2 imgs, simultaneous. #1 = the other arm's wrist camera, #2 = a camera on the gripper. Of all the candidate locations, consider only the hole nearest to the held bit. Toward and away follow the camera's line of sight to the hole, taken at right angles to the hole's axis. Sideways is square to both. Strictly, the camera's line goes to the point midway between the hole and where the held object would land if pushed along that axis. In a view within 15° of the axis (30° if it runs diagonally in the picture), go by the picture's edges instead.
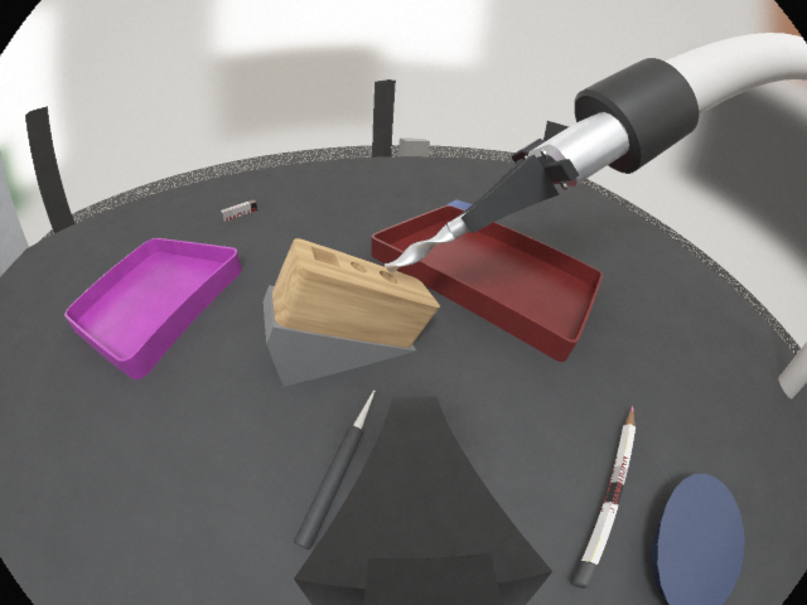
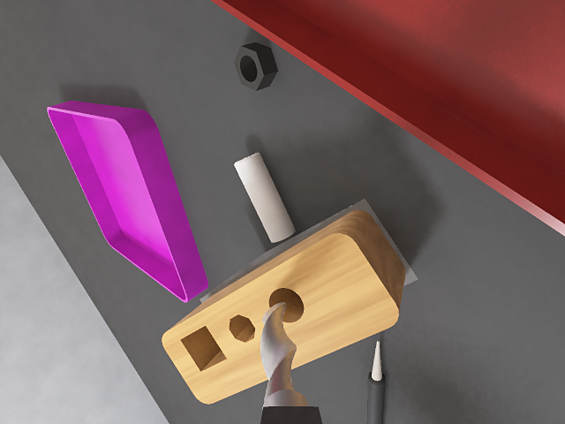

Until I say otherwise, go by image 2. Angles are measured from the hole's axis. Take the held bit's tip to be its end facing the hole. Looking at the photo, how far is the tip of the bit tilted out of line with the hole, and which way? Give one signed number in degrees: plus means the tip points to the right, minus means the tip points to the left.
-21°
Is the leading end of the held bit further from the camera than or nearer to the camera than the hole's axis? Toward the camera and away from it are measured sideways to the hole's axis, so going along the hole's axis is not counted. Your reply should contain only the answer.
Further
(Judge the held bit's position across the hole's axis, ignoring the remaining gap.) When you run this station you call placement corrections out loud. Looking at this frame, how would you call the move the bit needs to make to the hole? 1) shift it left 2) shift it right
2
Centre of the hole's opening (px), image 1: x=388, y=277
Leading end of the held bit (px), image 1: x=388, y=269
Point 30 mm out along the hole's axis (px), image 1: x=413, y=237
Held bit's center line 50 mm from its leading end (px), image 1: x=458, y=227
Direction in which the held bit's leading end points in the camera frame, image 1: [-0.83, 0.46, 0.30]
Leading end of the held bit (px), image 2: x=274, y=312
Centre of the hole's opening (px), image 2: x=286, y=305
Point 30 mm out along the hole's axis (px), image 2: x=249, y=351
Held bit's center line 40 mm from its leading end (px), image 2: x=283, y=392
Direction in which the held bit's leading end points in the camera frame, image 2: [-0.08, -0.24, 0.97]
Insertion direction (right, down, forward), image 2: [0.36, -0.22, 0.91]
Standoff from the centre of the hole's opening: 0.0050 m
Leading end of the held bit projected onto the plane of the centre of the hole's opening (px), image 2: x=279, y=306
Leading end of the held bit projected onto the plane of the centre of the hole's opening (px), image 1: x=385, y=275
